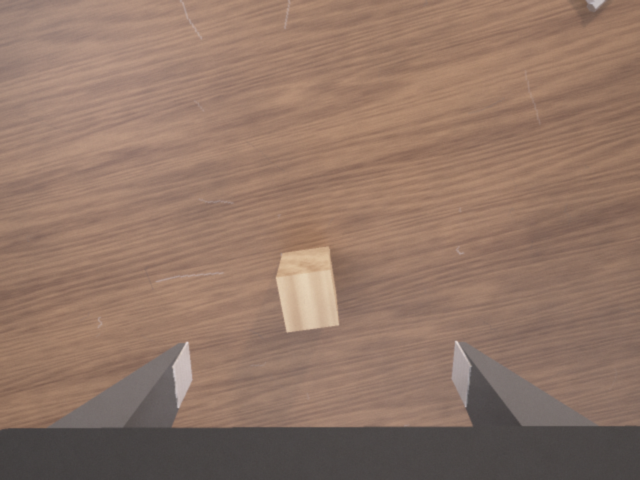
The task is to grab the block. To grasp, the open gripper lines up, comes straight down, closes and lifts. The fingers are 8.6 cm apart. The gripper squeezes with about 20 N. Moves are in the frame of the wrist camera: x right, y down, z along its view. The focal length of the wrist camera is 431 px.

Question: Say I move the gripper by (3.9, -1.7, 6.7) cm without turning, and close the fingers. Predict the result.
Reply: A finger hits the block on the way in.

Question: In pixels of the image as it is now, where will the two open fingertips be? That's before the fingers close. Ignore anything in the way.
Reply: (312, 286) and (489, 285)

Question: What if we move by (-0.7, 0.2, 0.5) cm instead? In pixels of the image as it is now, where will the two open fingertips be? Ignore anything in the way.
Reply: (174, 361) and (428, 360)
